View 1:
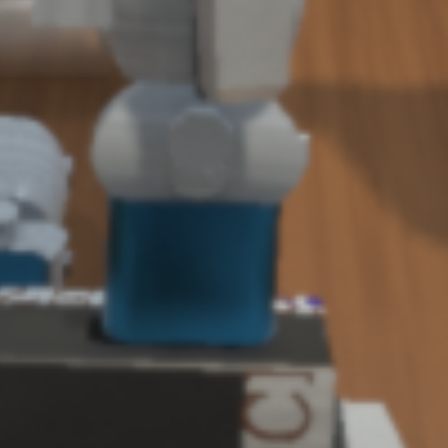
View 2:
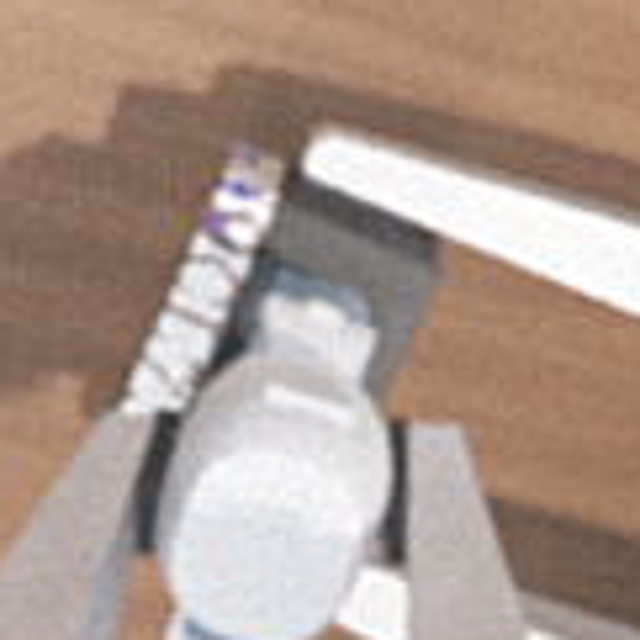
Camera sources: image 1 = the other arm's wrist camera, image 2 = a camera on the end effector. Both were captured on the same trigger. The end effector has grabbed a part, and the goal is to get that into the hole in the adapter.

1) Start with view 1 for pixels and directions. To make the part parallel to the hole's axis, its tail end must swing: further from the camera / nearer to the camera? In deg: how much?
nearer, 1°
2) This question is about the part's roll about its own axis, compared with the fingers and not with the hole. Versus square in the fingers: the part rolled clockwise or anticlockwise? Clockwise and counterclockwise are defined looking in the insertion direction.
clockwise
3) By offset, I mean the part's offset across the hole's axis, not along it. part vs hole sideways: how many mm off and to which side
2 mm, right
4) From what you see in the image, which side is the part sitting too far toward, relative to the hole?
The right
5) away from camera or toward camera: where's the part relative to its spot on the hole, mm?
toward camera, 1 mm
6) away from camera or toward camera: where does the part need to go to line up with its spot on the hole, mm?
away from camera, 1 mm
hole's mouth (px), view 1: [174, 327]
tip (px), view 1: [187, 328]
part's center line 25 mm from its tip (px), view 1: [198, 117]
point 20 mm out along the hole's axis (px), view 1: [180, 160]
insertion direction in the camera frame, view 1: [-0.04, 1.00, 0.07]
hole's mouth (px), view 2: [280, 359]
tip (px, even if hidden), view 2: [294, 353]
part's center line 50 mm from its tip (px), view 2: [269, 523]
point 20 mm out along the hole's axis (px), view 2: [272, 420]
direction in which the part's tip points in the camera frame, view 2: [-0.02, -0.11, 0.99]
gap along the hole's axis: 0 mm
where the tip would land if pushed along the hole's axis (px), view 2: [295, 352]
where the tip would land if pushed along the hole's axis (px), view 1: [187, 331]
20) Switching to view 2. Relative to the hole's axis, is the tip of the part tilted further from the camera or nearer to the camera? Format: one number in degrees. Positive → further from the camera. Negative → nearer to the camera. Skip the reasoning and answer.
1
